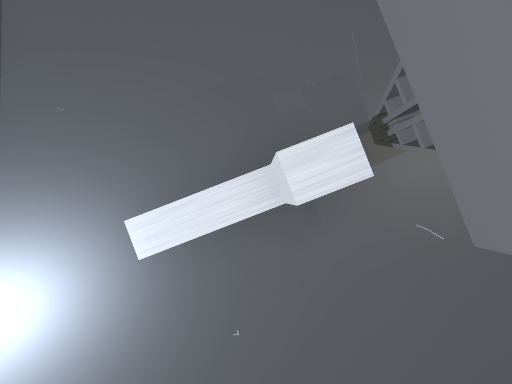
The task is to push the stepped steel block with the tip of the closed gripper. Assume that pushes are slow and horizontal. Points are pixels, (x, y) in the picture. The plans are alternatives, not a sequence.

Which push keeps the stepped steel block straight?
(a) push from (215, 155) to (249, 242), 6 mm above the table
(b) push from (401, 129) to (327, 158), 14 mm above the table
(b)

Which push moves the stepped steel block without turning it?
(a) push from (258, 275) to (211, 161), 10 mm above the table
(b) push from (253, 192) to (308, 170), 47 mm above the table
(b)

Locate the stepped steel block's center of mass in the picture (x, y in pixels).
(273, 185)

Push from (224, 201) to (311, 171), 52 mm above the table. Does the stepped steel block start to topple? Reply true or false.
false

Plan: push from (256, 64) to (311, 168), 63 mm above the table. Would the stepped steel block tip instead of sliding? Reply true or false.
true

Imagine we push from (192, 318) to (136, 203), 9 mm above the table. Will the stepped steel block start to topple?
No.
